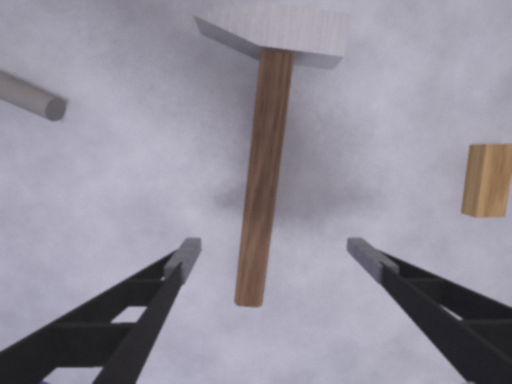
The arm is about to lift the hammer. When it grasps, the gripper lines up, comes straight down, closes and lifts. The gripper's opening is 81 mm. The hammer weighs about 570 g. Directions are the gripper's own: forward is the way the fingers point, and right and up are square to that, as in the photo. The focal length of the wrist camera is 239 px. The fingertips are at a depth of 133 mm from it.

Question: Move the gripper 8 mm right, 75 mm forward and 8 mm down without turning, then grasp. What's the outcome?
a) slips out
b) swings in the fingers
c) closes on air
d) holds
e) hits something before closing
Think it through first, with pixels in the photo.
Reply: Open fingertips: [228, 219] and [320, 219]
Their height above the table: 8 mm
Way in: clear.
The fingers overlap it by 13 mm from their tips.
Width at the pads: 25 mm
Once gripped, the pads press on it head-on.
Weight: about 570 g
Center of mass: [281, 55], 131 mm horizontally from the middle of where it's gripped
That's more twist than the pads can resist.
Answer: b

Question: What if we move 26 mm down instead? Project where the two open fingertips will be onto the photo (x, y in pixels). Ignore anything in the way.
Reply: [203, 287] and [343, 286]

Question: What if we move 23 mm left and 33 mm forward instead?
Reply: [178, 226] and [295, 226]

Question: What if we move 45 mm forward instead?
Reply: [214, 221] and [322, 221]
